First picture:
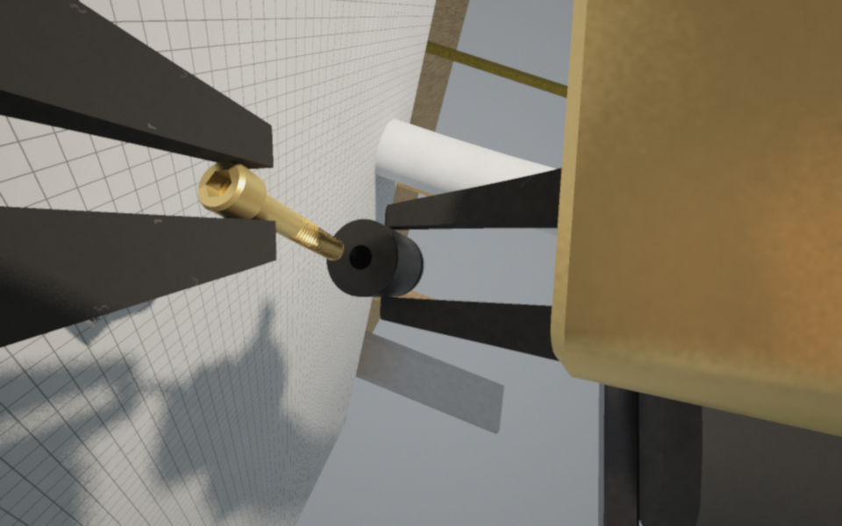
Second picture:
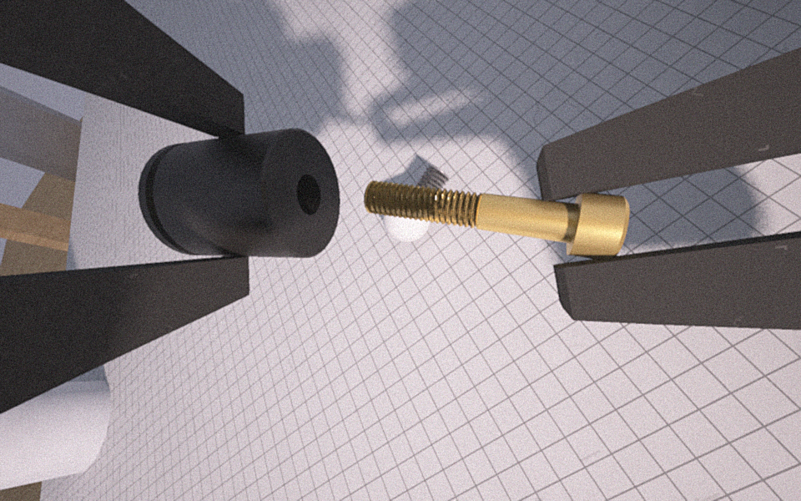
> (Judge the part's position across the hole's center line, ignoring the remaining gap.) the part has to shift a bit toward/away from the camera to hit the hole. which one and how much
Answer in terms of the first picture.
toward, 1.8 mm
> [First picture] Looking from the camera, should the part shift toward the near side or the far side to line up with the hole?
Near side
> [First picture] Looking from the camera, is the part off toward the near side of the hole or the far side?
Far side
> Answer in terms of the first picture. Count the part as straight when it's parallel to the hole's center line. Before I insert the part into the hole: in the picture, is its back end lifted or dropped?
Lifted
